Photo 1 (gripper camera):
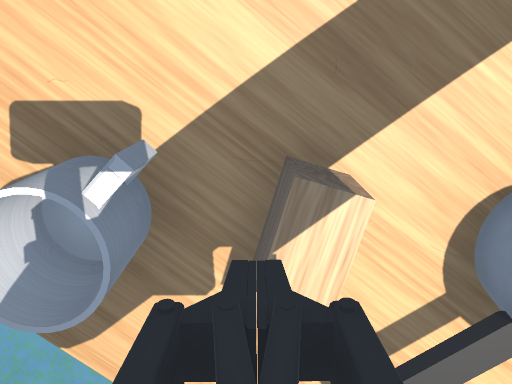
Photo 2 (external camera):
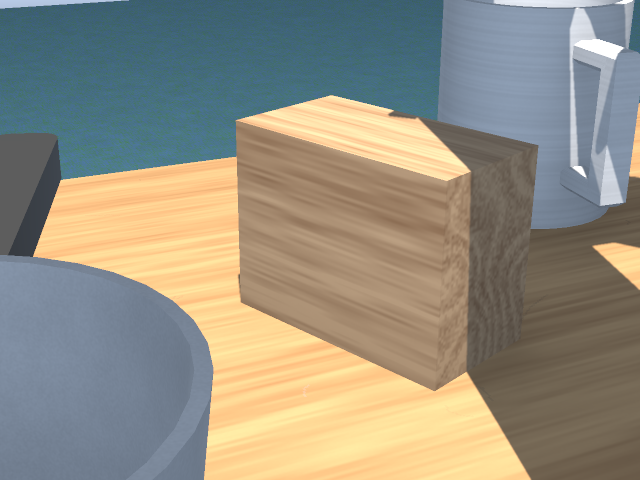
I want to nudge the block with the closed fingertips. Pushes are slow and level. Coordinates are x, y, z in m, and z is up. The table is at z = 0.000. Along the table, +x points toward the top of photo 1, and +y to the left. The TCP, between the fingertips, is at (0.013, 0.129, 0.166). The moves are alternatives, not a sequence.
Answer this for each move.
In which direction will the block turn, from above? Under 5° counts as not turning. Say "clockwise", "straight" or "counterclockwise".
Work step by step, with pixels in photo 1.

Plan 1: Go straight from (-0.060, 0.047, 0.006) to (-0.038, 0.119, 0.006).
Center of mass: (303, 239)
Path: (371, 277) to (269, 248)
Looking along the push, its line passes 0.022 m left of the center of mass.
Pushing on the left turns it clockwise.
Answer: clockwise

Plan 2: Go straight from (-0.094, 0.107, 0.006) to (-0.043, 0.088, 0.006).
Center of mass: (303, 239)
Path: (286, 320) to (314, 255)
Looking along the push, its line passes 0.018 m right of the center of mass.
Pushing on the right turns it counterclockwise.
Answer: counterclockwise
